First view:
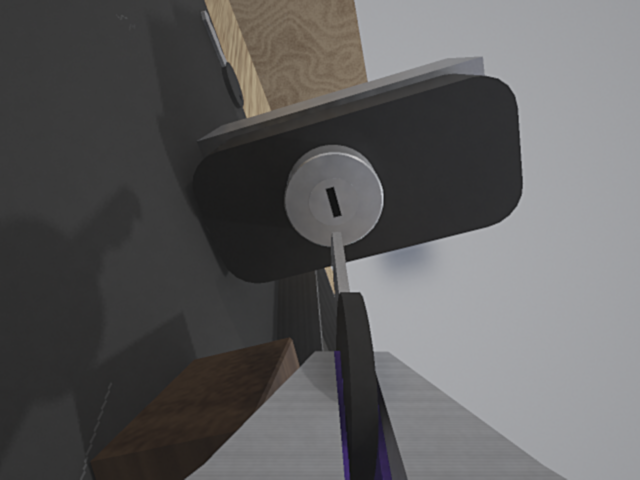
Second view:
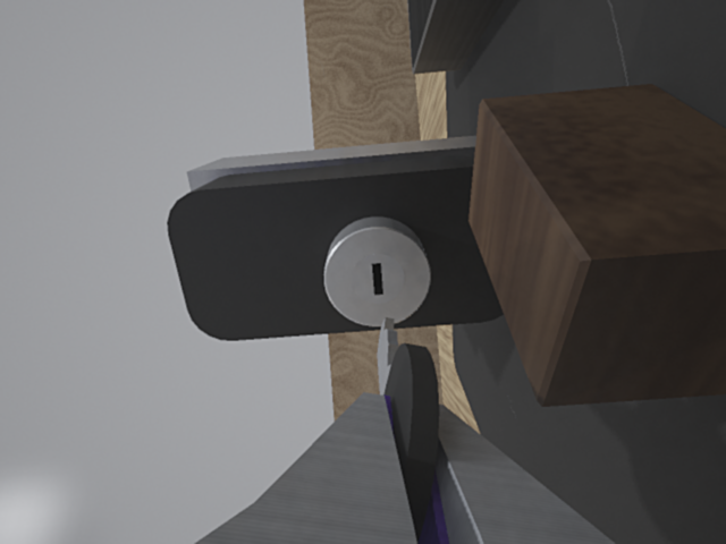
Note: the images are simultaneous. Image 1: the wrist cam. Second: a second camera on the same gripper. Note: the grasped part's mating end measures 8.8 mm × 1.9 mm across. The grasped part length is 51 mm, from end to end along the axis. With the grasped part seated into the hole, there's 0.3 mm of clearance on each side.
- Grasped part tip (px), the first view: (335, 242)
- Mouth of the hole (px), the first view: (333, 202)
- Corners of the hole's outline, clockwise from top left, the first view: (325, 188), (333, 186), (341, 215), (333, 217)
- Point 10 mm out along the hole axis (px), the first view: (335, 214)
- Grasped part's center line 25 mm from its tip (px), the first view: (344, 317)
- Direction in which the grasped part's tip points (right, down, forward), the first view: [-0.03, -0.51, 0.86]
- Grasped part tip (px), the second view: (385, 330)
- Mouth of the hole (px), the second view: (377, 279)
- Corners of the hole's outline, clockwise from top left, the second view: (371, 263), (381, 262), (383, 294), (374, 295)
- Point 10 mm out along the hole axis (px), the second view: (378, 294)
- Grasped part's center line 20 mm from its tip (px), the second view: (390, 375)
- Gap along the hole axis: 29 mm
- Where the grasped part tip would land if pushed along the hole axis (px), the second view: (380, 280)
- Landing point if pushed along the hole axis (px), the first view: (331, 201)
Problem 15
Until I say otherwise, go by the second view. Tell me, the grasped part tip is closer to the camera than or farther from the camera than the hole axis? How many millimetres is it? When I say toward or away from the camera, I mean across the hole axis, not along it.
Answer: 0 mm
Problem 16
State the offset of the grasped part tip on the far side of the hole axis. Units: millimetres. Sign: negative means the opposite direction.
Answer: 0
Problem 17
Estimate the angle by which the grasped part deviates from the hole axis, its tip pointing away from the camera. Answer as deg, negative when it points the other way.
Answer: 7
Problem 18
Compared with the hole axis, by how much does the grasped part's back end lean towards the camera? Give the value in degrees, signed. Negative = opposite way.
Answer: 7
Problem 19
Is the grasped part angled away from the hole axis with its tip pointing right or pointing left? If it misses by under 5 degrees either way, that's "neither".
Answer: neither
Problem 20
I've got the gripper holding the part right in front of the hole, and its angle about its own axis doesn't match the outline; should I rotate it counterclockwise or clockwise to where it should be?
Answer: Rotate it 16° counterclockwise.
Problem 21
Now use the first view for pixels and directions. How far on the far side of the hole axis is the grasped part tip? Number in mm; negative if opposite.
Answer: 0
